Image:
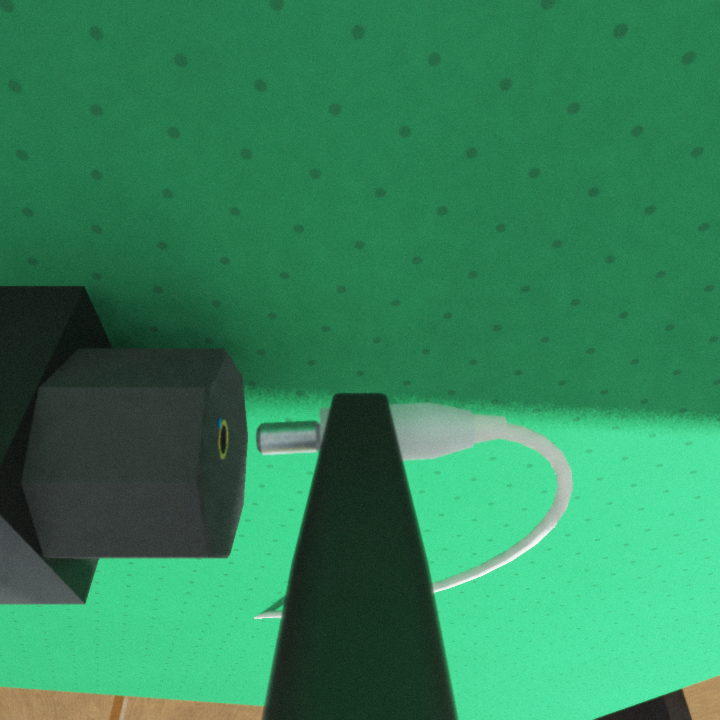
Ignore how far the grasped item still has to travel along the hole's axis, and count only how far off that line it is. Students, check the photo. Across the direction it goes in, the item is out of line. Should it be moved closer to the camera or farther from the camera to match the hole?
Farther
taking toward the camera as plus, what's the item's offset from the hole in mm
+20.6 mm
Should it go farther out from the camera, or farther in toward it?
Farther out from the camera, 20.6 mm.
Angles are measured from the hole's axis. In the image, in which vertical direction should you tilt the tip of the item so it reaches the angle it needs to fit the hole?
Up
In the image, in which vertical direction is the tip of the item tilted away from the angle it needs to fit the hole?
Down
